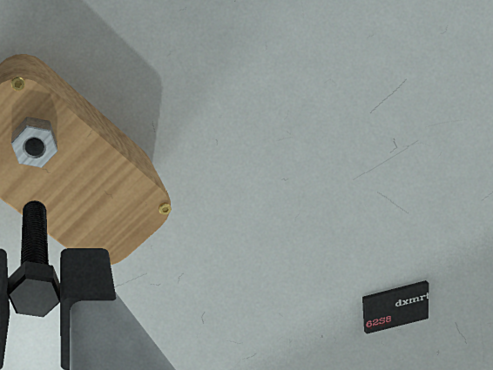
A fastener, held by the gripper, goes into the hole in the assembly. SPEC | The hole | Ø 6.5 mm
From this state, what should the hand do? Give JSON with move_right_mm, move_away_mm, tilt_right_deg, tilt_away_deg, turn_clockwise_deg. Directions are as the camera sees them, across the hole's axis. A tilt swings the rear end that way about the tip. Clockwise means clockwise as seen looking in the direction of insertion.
{"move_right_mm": -0.2, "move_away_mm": 0.1, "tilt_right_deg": 0, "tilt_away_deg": 0, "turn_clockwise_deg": 0}
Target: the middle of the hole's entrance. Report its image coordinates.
(34, 147)
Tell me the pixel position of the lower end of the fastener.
(34, 210)
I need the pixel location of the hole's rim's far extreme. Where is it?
(34, 156)
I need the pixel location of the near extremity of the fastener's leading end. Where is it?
(34, 200)
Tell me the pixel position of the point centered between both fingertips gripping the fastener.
(34, 283)
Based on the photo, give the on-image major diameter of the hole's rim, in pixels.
20
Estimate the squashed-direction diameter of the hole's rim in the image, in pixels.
18
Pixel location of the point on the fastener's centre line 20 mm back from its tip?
(34, 255)
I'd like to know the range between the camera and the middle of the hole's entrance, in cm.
16.2 cm
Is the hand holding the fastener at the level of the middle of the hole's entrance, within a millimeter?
no
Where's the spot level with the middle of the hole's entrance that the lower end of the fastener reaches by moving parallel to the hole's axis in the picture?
(35, 147)
